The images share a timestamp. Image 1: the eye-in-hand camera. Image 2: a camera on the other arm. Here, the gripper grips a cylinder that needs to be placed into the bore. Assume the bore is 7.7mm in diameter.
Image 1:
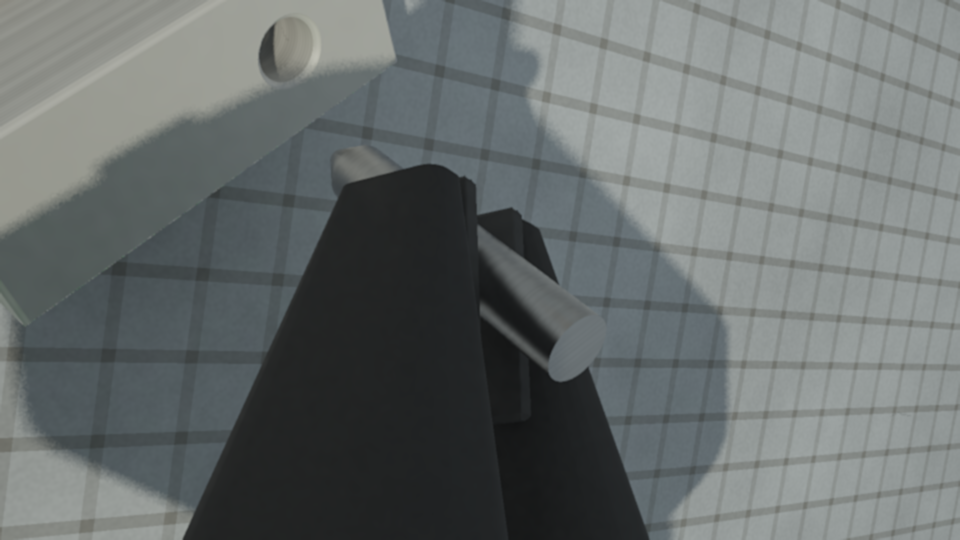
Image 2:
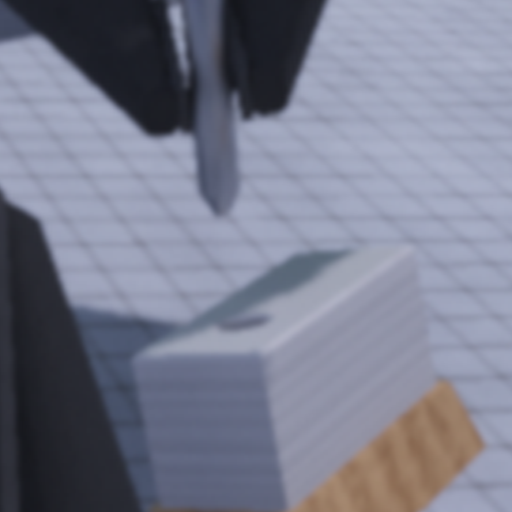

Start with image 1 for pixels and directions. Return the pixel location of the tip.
(338, 157)

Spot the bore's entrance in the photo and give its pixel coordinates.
(290, 51)

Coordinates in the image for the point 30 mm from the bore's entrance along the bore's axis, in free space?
(481, 147)

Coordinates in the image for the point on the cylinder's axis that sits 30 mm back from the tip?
(521, 304)

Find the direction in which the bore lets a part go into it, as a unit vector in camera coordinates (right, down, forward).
[-0.72, -0.43, 0.55]

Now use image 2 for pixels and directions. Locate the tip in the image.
(222, 216)

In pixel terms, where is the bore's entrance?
(242, 322)

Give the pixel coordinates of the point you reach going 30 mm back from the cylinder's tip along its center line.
(203, 12)

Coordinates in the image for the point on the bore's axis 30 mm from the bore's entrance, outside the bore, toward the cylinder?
(206, 122)

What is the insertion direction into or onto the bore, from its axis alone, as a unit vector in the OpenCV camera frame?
[0.21, 0.95, 0.21]

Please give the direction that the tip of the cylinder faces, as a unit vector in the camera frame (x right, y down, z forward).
[0.11, 0.99, 0.12]

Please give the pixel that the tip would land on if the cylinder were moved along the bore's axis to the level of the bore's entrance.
(239, 309)

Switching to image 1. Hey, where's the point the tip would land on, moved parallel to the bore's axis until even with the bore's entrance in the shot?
(255, 110)

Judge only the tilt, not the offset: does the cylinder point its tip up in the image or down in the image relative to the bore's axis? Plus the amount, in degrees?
Up, 6 degrees

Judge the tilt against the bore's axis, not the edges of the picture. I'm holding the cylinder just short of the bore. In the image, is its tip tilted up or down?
Up

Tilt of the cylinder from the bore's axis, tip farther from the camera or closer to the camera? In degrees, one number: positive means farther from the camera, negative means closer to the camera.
+6

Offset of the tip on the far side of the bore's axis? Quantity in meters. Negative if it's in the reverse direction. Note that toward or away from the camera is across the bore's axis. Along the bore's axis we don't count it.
-0.0006

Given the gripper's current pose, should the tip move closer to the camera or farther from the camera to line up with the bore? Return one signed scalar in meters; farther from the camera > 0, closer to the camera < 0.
+0.0006
